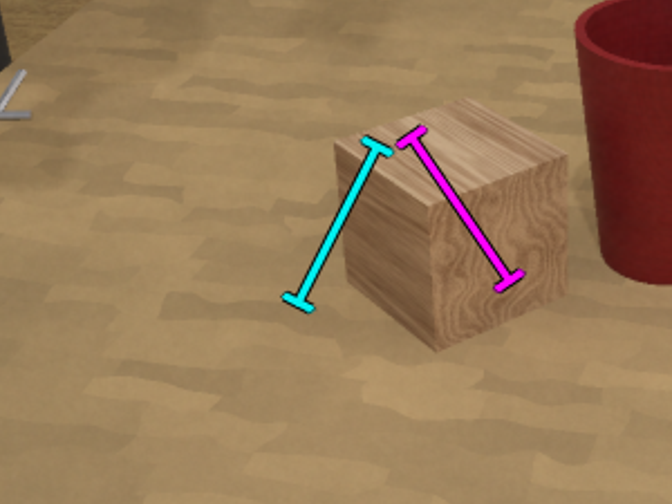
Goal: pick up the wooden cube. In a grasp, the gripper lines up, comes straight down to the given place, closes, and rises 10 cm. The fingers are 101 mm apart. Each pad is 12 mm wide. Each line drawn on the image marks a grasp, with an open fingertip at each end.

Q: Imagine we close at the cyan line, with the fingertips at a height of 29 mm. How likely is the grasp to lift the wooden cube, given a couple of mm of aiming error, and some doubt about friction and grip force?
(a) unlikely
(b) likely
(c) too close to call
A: a
